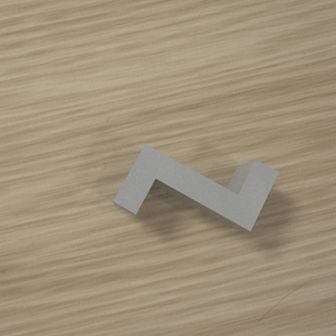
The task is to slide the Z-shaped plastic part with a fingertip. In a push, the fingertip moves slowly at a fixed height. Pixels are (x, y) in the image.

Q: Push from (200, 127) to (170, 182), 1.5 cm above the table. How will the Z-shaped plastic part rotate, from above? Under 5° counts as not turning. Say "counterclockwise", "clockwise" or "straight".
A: counterclockwise
